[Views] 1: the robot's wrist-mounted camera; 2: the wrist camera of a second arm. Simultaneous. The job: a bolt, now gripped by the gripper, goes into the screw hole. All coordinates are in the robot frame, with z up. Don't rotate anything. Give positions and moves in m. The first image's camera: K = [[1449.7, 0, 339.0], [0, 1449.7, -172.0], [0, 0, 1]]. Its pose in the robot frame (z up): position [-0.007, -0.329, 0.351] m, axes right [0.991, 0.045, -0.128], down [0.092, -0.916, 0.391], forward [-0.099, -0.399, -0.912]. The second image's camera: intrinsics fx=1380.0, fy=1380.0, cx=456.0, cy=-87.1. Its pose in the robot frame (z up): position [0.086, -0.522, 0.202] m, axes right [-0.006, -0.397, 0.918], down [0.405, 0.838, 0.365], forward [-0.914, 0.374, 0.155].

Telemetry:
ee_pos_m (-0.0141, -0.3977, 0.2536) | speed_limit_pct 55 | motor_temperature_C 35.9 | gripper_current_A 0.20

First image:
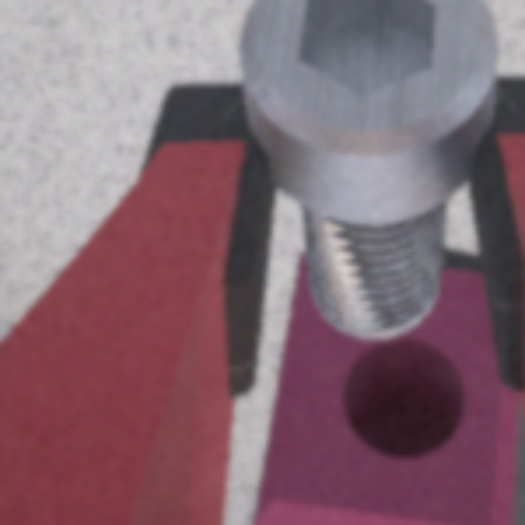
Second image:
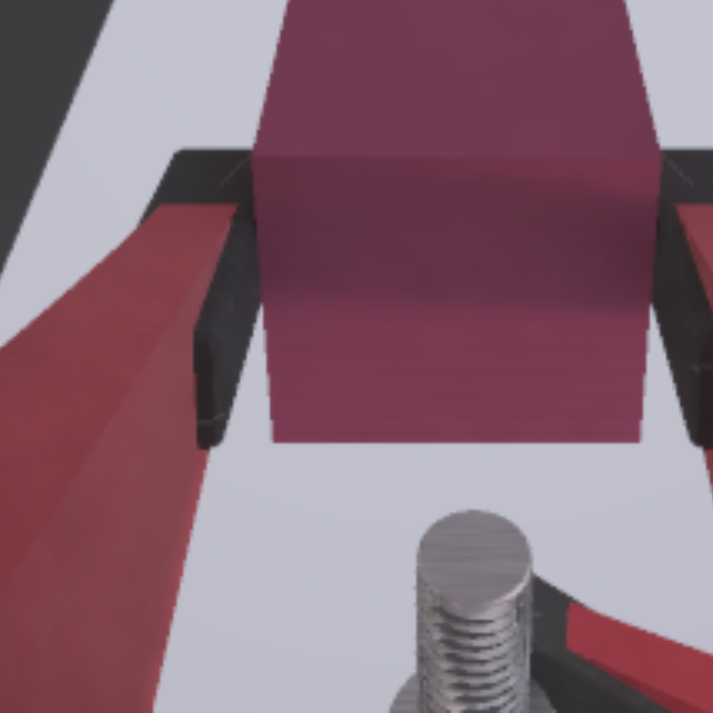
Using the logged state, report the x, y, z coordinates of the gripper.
(-0.0141, -0.3977, 0.2536)

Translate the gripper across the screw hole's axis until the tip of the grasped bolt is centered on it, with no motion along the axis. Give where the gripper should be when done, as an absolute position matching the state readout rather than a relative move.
(-0.0113, -0.3973, 0.2527)

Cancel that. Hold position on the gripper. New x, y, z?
(-0.0141, -0.3977, 0.2536)
